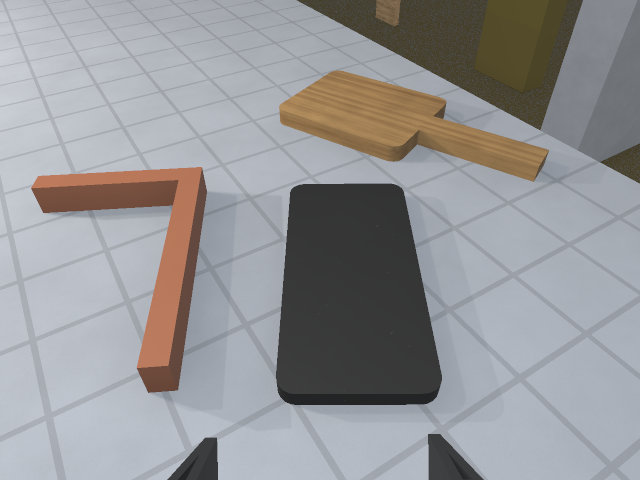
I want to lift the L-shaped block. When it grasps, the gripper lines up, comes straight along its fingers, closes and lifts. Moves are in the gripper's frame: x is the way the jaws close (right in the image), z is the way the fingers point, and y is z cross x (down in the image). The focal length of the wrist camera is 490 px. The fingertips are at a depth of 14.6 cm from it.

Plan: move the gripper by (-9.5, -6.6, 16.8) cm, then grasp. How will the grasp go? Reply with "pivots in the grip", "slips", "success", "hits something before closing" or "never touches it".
success
